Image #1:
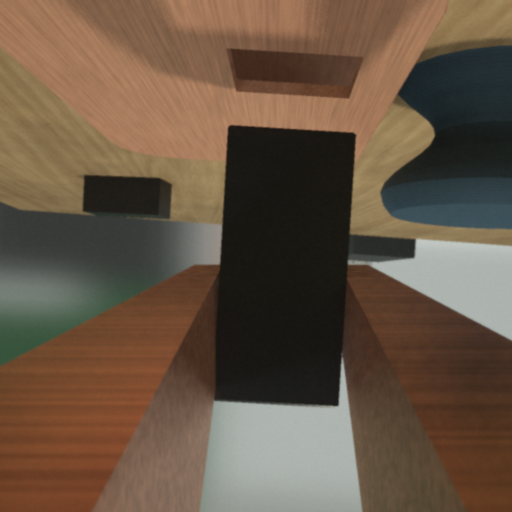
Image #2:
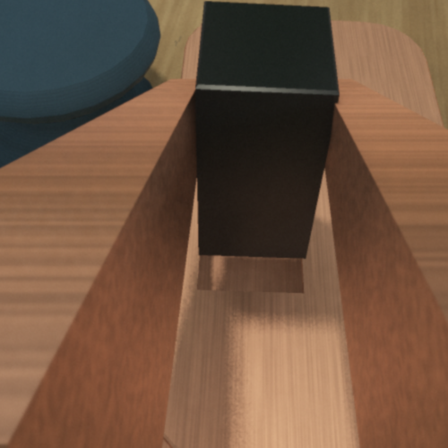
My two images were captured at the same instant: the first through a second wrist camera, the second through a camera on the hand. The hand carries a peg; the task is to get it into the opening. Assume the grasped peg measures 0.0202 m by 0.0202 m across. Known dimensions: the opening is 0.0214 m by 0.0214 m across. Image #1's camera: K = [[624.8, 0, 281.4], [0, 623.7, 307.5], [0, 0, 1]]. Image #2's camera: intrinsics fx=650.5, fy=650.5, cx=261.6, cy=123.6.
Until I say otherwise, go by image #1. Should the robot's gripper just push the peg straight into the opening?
Yes. It's lined up and straight, so guide it straight in.
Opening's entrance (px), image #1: (293, 75)
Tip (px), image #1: (291, 142)
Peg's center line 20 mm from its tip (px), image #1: (284, 258)
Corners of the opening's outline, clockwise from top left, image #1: (226, 48), (364, 57), (349, 98), (236, 91)
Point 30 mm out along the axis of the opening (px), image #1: (282, 249)
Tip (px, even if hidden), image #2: (252, 213)
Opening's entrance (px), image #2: (251, 245)
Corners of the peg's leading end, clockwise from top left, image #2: (206, 174), (299, 177), (303, 257), (200, 254)
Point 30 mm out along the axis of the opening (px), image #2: (259, 153)
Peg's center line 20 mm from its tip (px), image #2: (258, 147)
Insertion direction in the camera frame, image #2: [-0.06, 0.68, 0.73]
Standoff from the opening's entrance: 11.5 mm
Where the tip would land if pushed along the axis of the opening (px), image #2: (249, 245)
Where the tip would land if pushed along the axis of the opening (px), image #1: (295, 76)
